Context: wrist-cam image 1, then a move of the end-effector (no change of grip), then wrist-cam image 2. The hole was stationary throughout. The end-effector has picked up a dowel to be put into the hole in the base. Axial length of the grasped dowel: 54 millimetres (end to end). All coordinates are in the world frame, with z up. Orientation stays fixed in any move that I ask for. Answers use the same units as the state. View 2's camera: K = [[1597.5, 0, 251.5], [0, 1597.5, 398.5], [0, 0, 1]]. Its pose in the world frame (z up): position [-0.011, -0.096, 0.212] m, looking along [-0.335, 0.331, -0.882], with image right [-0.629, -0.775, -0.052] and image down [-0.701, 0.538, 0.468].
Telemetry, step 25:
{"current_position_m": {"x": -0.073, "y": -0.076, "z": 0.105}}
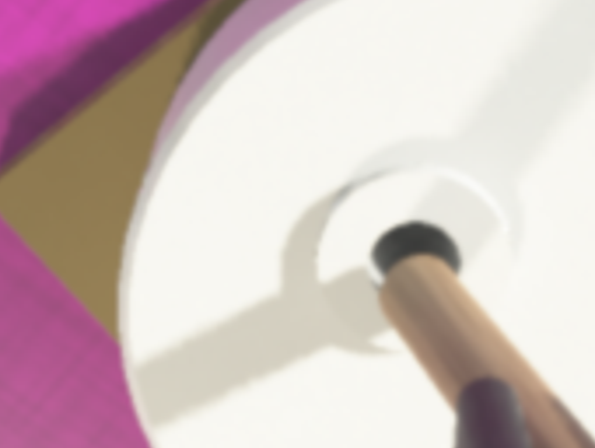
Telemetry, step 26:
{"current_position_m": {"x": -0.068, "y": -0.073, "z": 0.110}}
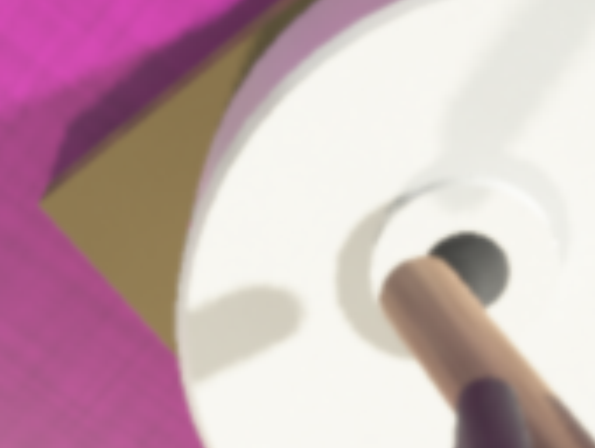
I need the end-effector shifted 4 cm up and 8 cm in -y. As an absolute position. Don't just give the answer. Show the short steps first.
Now at {"x": -0.068, "y": -0.073, "z": 0.110}
Move by {"x": 0.000, "y": -0.080, "z": 0.040}
x: -0.068 + 0.000 = -0.068
y: -0.073 - 0.080 = -0.153
z: 0.110 + 0.040 = 0.150
Answer: {"x": -0.068, "y": -0.153, "z": 0.150}

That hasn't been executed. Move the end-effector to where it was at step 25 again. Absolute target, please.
{"x": -0.073, "y": -0.076, "z": 0.105}
